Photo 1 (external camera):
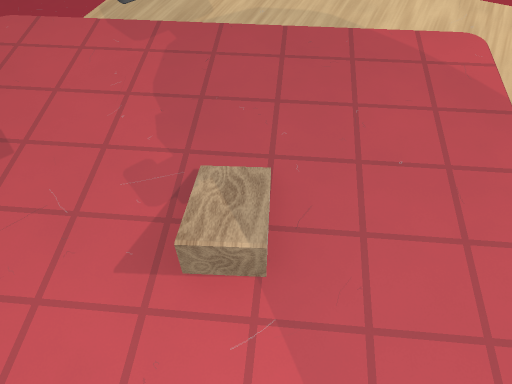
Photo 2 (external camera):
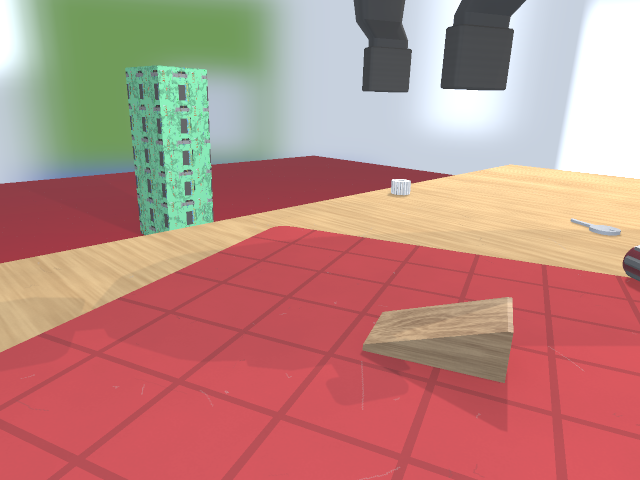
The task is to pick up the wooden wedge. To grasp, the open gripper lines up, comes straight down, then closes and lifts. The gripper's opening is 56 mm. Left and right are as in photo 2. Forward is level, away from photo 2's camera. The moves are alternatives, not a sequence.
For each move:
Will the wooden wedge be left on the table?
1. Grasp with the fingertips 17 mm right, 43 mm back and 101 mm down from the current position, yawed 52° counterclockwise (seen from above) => Yes
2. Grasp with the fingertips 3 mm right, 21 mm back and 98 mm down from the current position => Yes
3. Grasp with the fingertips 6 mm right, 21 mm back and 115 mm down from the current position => Yes
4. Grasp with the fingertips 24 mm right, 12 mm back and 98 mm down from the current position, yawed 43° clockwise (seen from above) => No
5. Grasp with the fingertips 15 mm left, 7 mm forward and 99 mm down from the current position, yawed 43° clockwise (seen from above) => Yes
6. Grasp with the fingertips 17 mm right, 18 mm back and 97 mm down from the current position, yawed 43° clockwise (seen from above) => No
